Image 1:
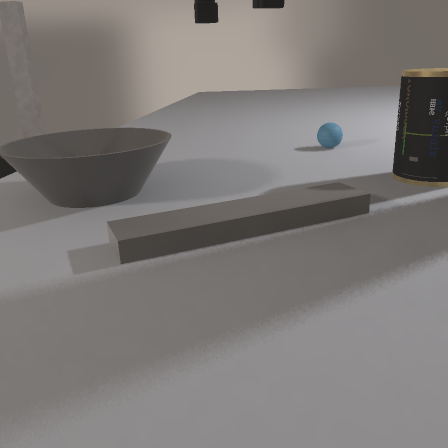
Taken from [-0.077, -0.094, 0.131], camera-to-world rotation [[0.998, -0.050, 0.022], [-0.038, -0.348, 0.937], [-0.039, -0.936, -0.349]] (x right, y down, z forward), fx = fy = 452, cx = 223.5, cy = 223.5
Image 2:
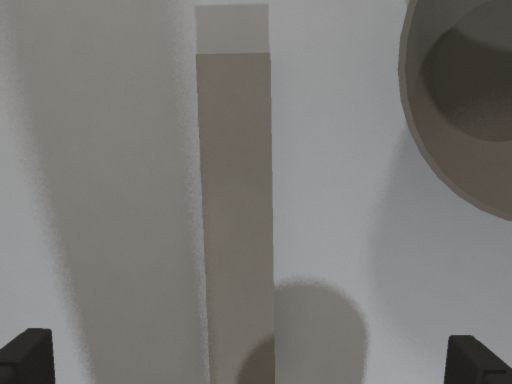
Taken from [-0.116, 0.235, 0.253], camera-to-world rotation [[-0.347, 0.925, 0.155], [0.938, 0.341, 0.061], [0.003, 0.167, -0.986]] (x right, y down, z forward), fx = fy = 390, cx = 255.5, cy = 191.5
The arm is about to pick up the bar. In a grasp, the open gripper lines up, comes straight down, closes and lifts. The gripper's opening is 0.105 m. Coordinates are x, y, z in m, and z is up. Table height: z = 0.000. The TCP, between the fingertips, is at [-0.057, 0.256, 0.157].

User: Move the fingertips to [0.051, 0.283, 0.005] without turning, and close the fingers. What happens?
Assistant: It's held firmly, and lifts cleanly.

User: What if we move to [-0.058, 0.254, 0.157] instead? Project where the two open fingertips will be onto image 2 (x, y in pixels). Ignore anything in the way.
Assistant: [49, 351] and [440, 357]

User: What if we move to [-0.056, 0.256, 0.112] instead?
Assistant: [113, 292] and [387, 296]

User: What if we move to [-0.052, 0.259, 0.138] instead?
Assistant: [89, 339] and [416, 344]
